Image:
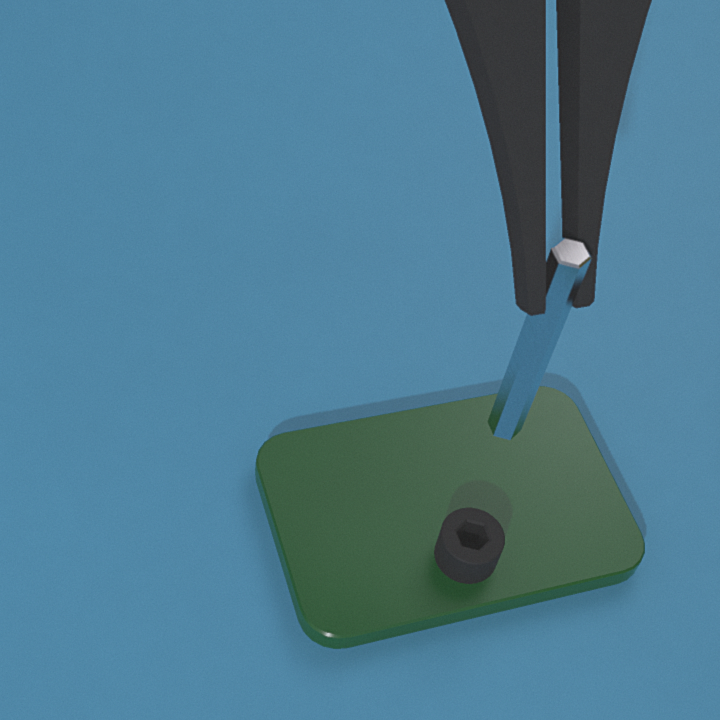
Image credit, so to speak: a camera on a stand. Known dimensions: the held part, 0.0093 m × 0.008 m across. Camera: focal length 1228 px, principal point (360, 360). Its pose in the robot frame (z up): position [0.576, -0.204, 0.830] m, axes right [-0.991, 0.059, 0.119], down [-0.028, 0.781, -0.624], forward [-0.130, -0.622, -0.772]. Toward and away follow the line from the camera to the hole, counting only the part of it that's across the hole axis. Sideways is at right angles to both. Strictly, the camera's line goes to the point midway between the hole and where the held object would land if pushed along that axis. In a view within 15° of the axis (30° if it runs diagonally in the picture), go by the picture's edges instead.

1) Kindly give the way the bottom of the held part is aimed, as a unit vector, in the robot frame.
[0.00, -0.03, -1.00]
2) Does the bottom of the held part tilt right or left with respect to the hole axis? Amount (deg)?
left, 1 deg
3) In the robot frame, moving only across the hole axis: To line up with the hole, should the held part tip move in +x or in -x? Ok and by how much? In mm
-x, 0.9 mm
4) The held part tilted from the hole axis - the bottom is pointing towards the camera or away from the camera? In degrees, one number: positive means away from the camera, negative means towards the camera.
+1
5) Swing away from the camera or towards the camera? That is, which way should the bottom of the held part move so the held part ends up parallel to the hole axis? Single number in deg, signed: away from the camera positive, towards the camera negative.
-1
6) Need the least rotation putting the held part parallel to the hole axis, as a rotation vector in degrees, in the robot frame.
[2, 0, 0]
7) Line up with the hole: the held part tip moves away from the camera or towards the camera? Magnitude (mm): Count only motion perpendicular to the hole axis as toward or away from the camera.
towards, 3.0 mm
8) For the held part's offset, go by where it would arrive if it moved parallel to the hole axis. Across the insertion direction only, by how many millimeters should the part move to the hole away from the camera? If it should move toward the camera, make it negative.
-3.0 mm
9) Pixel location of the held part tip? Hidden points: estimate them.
(503, 427)
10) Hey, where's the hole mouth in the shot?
(473, 534)
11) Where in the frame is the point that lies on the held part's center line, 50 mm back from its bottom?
(549, 308)
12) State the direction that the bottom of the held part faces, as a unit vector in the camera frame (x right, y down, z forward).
[-0.12, 0.60, 0.79]
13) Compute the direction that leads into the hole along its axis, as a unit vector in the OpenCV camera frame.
[-0.12, 0.62, 0.77]
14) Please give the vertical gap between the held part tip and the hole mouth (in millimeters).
49.9 mm
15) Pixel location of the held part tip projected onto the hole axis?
(508, 438)
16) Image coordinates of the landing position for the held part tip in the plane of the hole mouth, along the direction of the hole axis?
(468, 524)
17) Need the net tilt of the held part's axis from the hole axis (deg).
2 deg
